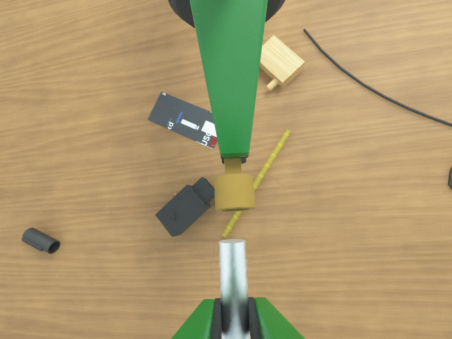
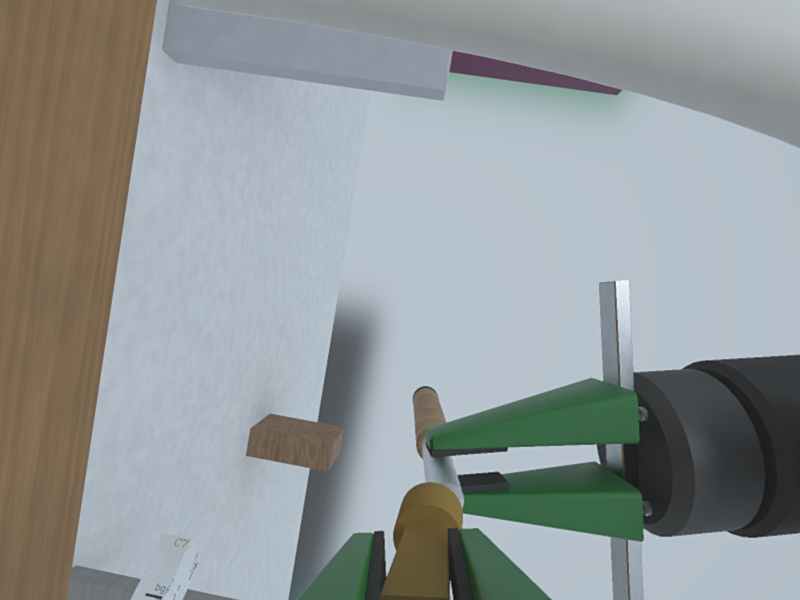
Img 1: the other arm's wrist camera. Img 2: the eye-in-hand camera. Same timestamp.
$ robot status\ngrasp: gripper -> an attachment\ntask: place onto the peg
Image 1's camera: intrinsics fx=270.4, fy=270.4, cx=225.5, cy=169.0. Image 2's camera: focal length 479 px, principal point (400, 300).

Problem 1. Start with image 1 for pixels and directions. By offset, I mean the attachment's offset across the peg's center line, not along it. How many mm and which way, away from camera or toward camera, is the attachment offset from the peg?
5.0 mm away from the camera.
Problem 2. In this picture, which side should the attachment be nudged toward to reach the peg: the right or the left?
It should be nudged toward the left.
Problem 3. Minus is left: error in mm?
2.0 mm
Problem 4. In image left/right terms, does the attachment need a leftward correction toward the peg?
Yes
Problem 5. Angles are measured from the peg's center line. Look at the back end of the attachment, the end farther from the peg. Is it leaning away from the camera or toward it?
Away
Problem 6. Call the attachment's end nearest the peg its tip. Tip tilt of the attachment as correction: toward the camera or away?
As correction, the tip should be tilted 7° away from the camera.
